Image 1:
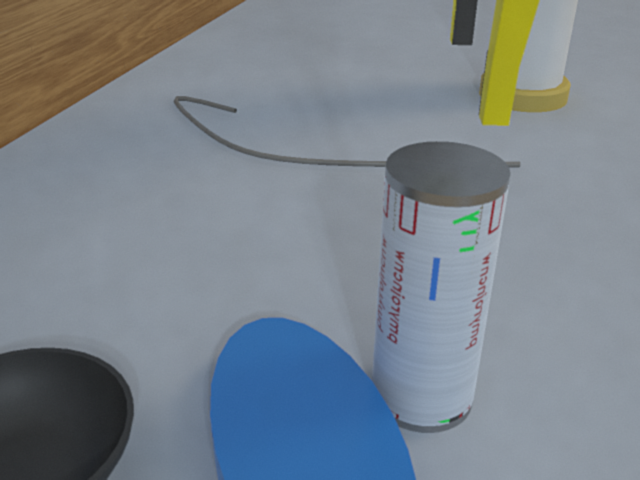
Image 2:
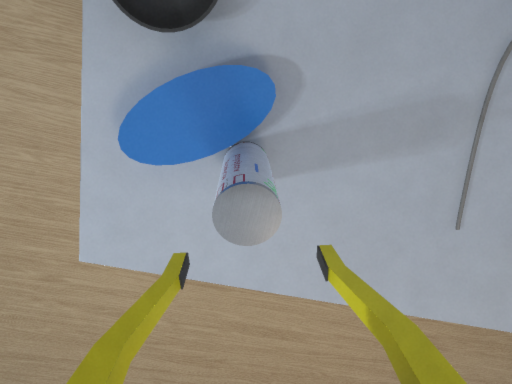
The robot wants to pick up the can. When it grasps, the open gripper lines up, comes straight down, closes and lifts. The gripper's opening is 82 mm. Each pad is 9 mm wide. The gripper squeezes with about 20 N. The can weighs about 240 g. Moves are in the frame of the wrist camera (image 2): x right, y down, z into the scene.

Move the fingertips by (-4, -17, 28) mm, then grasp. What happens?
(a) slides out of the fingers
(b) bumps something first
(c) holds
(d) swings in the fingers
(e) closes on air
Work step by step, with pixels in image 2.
Open fingertips: (192, 226) and (303, 221)
Their height above the table: 141 mm
Way in: clear.
Between the pads: nothing. They close 7 mm short of it.
Answer: e

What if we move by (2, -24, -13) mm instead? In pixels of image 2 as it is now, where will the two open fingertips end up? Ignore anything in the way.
(187, 222) and (324, 215)

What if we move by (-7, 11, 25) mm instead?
(187, 266) and (299, 260)
